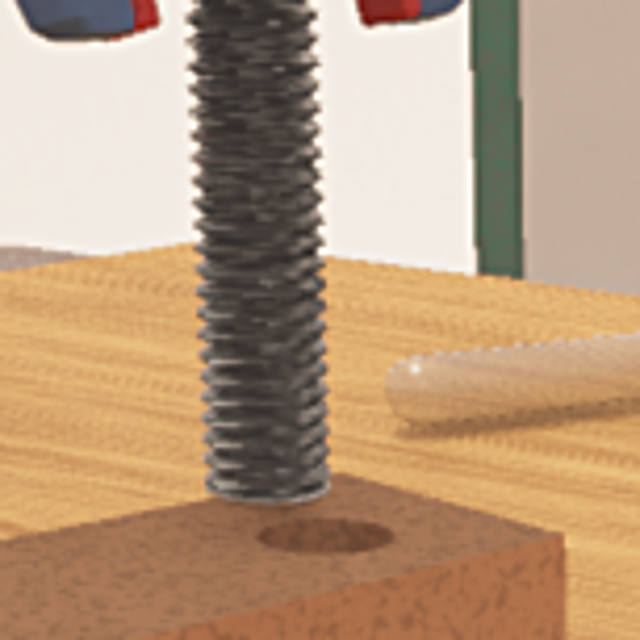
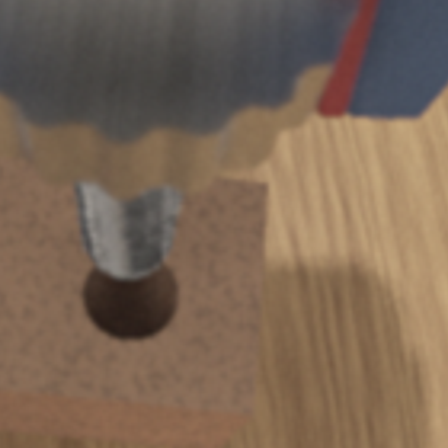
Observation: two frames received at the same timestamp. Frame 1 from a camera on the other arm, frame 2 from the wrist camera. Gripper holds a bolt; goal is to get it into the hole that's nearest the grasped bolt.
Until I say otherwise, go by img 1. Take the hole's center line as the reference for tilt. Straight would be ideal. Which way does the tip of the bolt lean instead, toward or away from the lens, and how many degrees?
Away from the lens, 2.4°
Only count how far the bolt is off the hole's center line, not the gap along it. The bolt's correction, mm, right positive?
5.1 mm
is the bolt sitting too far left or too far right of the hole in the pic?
too far left
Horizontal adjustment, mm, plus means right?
5.1 mm
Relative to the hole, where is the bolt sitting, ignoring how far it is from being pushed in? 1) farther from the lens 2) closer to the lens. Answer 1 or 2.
1
